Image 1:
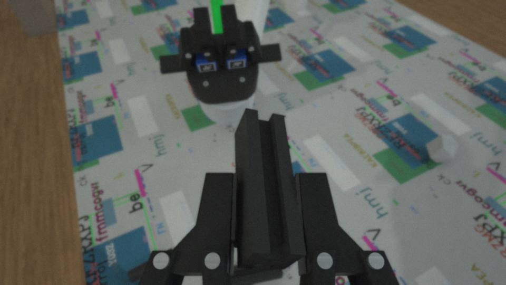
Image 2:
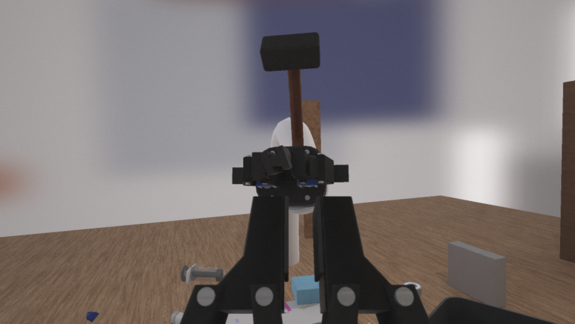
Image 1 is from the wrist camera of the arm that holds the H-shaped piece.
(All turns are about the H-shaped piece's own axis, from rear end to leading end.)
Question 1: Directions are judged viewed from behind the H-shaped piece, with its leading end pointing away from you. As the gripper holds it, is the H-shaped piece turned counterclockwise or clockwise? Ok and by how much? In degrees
Clockwise, 18°
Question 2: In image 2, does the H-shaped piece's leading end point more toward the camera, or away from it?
Toward
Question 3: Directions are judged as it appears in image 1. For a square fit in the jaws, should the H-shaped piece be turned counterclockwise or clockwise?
Counterclockwise
